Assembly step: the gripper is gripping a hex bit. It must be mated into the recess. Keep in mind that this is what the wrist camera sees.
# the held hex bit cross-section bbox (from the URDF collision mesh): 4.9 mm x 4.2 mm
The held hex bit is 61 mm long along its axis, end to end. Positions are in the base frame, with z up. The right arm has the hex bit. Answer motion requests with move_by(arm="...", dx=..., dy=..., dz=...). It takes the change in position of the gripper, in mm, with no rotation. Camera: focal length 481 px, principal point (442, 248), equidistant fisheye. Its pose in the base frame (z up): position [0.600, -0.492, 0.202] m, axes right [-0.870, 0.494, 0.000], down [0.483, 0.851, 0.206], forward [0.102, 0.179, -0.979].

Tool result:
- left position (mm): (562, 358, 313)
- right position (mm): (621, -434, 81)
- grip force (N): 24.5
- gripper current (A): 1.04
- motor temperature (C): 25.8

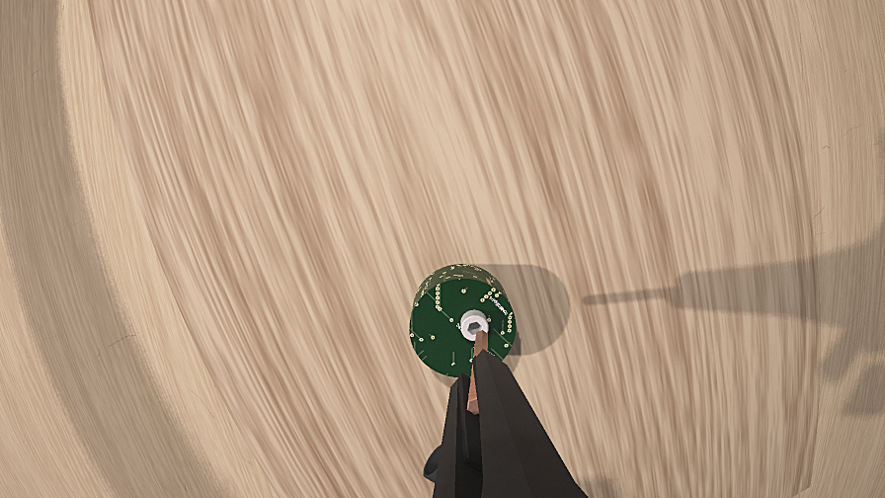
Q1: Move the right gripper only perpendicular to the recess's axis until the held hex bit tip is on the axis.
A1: move_by(arm="right", dx=2, dy=1, dz=0)
